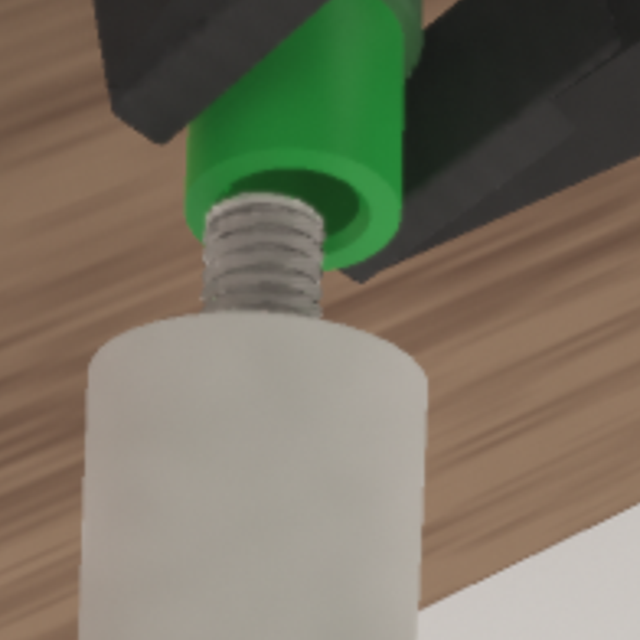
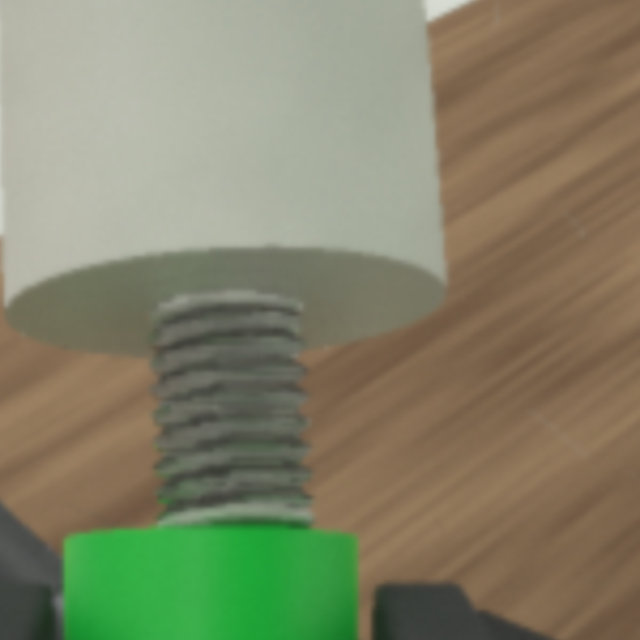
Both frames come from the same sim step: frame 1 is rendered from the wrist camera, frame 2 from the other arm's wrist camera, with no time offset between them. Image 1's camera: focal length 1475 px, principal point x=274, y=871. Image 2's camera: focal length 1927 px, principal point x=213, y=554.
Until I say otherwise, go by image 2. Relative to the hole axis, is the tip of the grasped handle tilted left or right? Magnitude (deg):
right, 3°
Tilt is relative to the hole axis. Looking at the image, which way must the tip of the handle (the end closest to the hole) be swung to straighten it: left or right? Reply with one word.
left
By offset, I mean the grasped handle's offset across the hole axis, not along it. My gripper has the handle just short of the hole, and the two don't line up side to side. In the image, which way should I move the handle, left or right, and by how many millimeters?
Left, 1 mm
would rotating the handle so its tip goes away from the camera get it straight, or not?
yes
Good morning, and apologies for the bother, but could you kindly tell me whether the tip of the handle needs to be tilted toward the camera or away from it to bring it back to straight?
Away
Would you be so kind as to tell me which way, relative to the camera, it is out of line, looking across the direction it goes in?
Away from the camera
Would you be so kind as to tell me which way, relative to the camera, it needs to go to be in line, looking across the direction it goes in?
Toward the camera
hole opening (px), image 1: x=292, y=215
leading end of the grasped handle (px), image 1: x=264, y=222
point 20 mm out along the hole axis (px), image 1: x=284, y=450
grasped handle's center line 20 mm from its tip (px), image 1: x=255, y=463
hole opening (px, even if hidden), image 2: x=211, y=539
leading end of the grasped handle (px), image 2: x=236, y=530
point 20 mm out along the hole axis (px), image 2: x=210, y=211
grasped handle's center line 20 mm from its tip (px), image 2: x=220, y=211
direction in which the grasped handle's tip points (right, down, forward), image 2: [0.05, 0.99, -0.12]
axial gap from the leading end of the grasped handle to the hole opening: 1 mm
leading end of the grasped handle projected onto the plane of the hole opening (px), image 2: x=236, y=541
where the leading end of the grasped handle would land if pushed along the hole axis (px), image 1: x=265, y=214
